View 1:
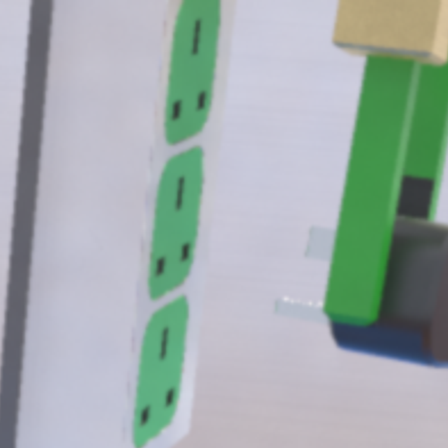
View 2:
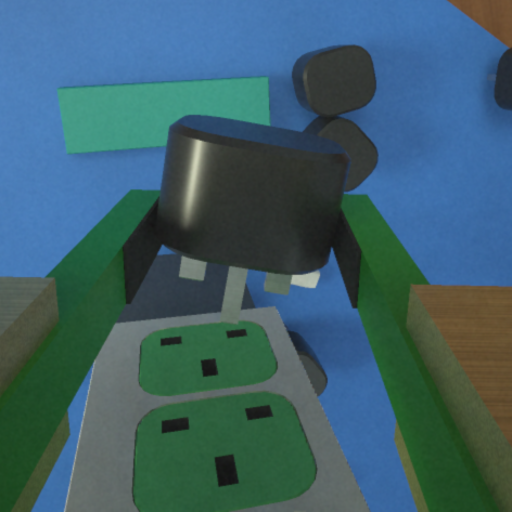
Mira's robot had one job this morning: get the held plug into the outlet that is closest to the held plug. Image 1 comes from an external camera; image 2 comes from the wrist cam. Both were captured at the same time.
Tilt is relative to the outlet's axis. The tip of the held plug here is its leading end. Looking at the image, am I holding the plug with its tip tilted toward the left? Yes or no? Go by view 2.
Yes

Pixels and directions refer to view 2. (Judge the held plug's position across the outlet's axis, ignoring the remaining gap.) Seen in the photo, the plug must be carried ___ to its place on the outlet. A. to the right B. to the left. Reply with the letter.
B

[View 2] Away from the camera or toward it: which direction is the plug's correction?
Toward the camera.

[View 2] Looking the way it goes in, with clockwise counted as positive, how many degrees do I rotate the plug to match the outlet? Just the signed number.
-12

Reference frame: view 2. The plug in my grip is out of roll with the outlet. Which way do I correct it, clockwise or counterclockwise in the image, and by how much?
Counterclockwise, by 12°.
